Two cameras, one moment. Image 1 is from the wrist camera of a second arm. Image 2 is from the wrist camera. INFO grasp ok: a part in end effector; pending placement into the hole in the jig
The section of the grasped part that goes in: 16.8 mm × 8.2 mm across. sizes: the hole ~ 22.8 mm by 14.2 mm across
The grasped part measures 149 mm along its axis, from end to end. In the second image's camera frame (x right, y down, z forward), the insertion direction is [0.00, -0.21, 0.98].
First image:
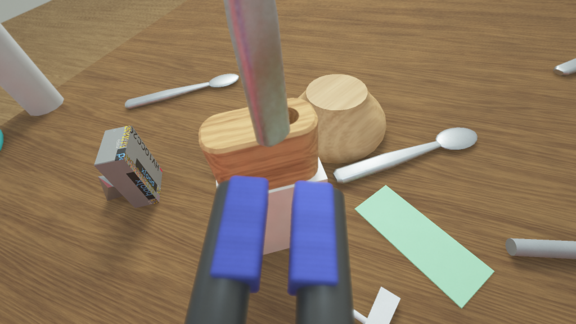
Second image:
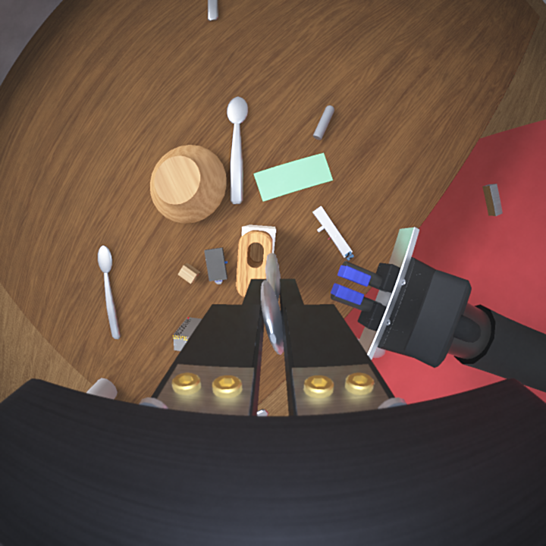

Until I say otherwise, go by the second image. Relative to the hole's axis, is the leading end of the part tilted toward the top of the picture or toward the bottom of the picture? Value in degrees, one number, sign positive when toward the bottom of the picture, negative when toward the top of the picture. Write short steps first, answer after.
Leading end at (273, 261)
50 mm back along its center line: (273, 273)
If it were straight, that would be at (273, 273)
The difference has a component of 0.0 px toward the top of the picture
At about 1.44 px/mm, that's 0.0 / 1.44 = 0.0 mm
Its back end leans asin(0.0 / 50) = 0° that way
Final answer: 0

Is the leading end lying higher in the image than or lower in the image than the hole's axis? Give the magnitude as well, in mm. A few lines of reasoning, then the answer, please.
Leading end at (273, 261), hole at (255, 255)
Gap along the axis ≈ 0.1 mm
Pushed straight in, it lands at (273, 261)
Its miss has a component of 6.4 px toward the bottom of the picture
Scale that way ≈ 1.15 px/mm
Offset = 6.4 / 1.15 = 5.6 mm
Final answer: Lower, 5.6 mm

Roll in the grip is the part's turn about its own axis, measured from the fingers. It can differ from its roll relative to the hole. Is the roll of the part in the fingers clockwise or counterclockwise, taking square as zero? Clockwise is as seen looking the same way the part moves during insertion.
Counterclockwise

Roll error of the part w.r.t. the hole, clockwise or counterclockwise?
Counterclockwise
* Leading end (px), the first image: (274, 140)
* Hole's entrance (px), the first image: (276, 118)
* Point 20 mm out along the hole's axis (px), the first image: (271, 83)
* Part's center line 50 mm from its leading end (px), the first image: (255, 32)
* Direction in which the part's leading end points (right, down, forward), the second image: [0.00, -0.21, 0.98]
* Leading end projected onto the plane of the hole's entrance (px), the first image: (274, 141)
